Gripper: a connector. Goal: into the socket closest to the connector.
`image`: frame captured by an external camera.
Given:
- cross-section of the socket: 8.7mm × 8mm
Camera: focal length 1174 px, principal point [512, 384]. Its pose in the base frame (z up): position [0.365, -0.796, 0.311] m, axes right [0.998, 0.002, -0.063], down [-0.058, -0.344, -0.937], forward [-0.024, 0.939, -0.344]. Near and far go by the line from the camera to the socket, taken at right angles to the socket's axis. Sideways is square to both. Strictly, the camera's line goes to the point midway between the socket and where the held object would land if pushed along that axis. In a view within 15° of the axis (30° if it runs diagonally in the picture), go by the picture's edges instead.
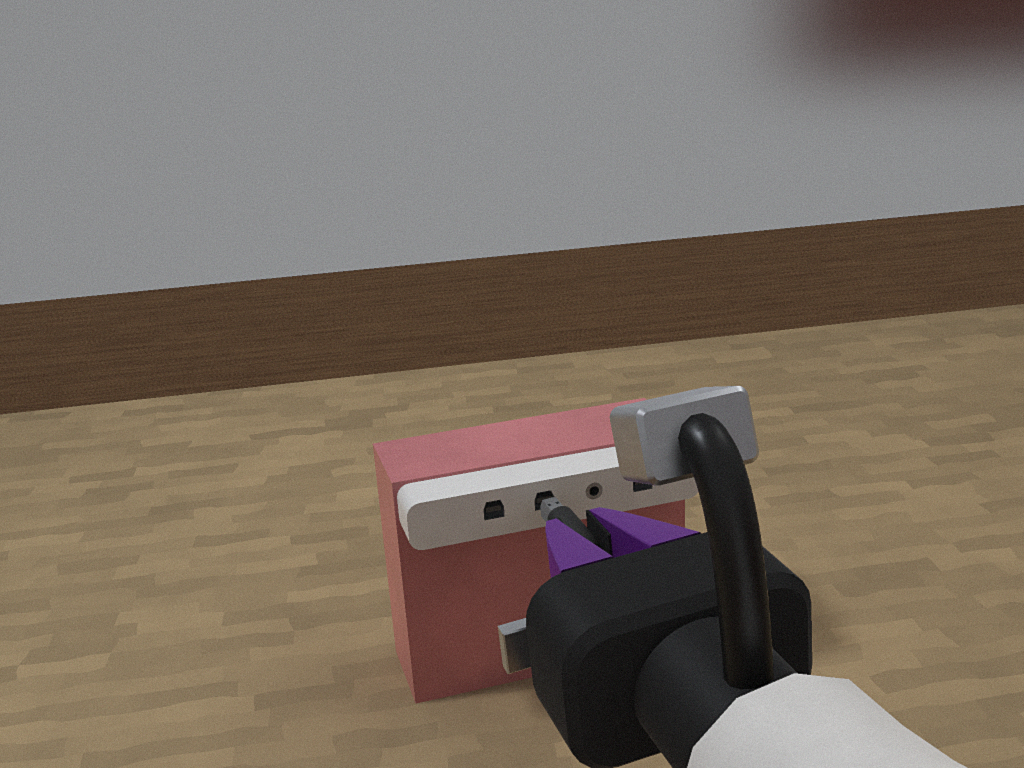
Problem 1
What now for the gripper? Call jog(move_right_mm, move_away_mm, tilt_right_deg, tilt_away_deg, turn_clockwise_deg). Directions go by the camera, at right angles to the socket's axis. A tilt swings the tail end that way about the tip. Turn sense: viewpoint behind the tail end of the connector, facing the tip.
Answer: jog(-0.1, 0.2, -2, -2, 3)

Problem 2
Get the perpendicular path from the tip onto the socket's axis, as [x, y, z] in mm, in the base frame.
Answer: [0.0, 0.0, -0.3]

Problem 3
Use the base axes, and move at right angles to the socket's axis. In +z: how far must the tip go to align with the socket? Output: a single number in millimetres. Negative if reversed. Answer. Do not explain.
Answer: -0.3

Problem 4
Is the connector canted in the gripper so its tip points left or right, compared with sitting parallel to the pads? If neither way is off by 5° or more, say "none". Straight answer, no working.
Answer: none

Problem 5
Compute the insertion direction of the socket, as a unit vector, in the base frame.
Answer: [-0.29, 0.96, 0.00]
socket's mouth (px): [544, 500]
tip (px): [549, 506]
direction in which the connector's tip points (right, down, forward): [-0.32, -0.32, 0.89]
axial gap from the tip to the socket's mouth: 6.4 mm
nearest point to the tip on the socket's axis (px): [549, 506]
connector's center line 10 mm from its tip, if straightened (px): [557, 516]
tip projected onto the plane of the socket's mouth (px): [544, 499]
